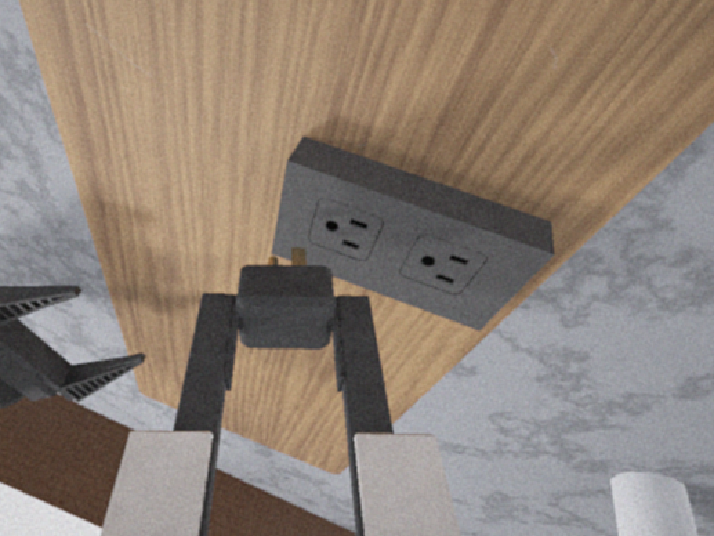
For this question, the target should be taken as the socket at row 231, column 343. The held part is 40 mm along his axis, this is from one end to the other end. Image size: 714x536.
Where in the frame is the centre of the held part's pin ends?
(286, 259)
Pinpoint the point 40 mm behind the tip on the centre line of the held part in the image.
(285, 328)
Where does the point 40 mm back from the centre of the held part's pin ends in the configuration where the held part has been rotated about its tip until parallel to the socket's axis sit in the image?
(251, 328)
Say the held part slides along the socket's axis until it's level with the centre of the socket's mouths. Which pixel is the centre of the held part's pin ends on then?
(300, 231)
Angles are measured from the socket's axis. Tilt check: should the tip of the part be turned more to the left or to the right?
right
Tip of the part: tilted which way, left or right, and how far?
17° to the left
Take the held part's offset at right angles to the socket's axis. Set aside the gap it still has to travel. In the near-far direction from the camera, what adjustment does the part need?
Move it nearer the camera.
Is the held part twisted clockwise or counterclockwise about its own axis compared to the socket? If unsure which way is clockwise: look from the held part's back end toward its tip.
Counterclockwise
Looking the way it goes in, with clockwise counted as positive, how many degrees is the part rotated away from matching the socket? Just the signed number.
-9
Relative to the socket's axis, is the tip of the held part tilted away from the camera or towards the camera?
Away
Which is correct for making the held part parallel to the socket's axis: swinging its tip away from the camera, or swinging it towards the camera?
Towards
